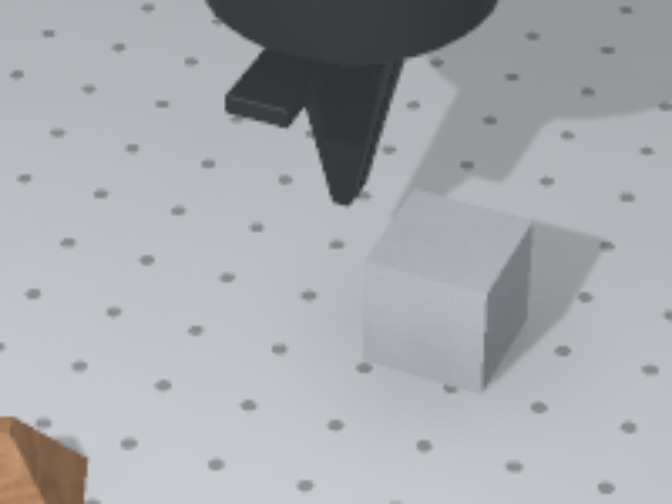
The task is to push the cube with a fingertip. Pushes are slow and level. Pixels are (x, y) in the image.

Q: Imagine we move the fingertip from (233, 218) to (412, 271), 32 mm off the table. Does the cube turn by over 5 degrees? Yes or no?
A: Yes
